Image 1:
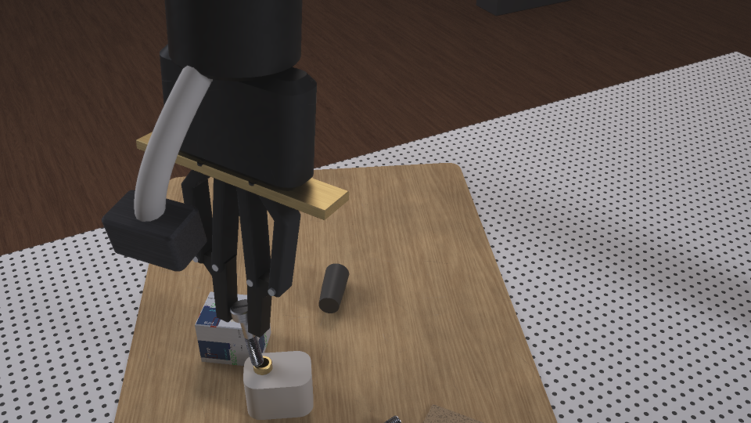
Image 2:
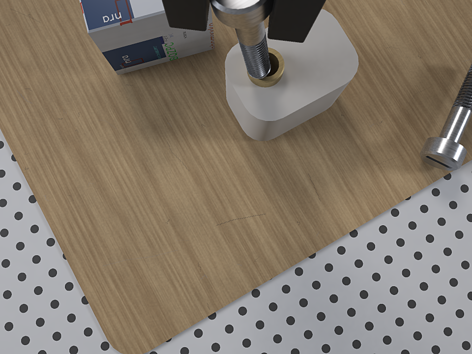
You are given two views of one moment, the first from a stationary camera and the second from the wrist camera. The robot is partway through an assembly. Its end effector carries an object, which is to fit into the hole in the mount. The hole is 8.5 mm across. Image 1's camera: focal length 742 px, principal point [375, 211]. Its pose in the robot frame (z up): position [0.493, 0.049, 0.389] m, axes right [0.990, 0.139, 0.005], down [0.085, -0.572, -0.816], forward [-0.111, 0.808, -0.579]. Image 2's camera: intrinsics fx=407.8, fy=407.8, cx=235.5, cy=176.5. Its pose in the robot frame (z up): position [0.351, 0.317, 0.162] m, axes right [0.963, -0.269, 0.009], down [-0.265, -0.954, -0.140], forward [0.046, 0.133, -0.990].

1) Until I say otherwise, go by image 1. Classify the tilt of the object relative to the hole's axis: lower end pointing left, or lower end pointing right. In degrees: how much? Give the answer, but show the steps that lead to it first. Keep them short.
Lower end at [257, 362]
30 mm back along its center line: [247, 326]
If it were straight, that would be at [253, 328]
The difference has a component of 5.8 px left
At about 1.65 px/mm, that's 5.8 / 1.65 = 3.5 mm
Its top leans asin(3.5 / 30) = 7° that way, so its lower end points right
Answer: Right, 7°
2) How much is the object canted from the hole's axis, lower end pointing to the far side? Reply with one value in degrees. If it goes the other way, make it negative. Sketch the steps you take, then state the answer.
Lower end at [257, 362]
30 mm back along its center line: [247, 326]
If it were straight, that would be at [253, 328]
The difference has a component of 3.7 px to the far side
At about 1.13 px/mm, that's 3.7 / 1.13 = 3.3 mm
Its top leans asin(3.3 / 30) = 6° that way, so its lower end points to the near side
Answer: -6
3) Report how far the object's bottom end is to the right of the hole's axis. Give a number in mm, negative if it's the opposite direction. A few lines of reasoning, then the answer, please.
Lower end at [257, 362], hole at [262, 362]
Gap along the axis ≈ 0.7 mm
Pushed straight in, it lands at [257, 363]
Its miss has a component of 4.6 px left
Scale that way ≈ 1.59 px/mm
Offset = 4.6 / 1.59 = 2.9 mm
Answer: -2.9
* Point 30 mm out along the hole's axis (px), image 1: [258, 328]
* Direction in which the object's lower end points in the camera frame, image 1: [0.13, 0.85, 0.51]
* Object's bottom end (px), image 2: [258, 67]
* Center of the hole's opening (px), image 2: [266, 64]
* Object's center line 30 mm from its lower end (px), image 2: [247, 18]
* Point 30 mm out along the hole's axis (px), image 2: [275, 15]
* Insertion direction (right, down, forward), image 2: [-0.01, 0.14, 0.99]
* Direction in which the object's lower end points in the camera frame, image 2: [0.15, 0.16, 0.98]
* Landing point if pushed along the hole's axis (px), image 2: [258, 68]
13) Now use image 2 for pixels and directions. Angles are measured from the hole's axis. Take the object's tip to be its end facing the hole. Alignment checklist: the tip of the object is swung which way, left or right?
right
